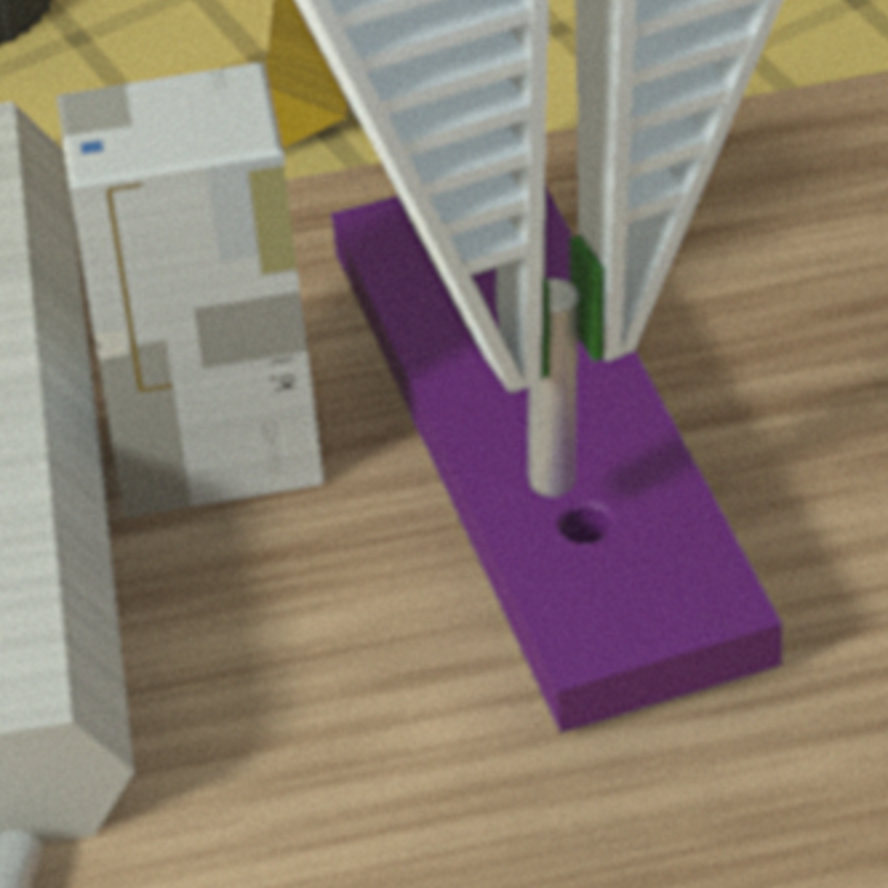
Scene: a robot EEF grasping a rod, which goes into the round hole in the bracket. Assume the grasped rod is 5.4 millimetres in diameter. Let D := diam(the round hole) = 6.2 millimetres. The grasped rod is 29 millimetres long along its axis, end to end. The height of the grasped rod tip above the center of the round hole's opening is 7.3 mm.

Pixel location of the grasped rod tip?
[552, 479]

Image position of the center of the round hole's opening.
[585, 522]

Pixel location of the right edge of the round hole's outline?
[611, 521]

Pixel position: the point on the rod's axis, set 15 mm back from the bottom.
[553, 387]

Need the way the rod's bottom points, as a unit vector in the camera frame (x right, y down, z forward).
[-0.01, 0.77, 0.64]

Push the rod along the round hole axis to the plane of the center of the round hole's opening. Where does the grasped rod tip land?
[555, 521]

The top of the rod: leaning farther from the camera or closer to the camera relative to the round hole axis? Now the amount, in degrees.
1° farther

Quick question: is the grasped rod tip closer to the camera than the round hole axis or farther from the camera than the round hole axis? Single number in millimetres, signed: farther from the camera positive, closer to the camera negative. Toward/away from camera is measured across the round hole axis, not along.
0

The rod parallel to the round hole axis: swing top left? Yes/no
yes

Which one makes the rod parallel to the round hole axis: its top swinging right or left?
left
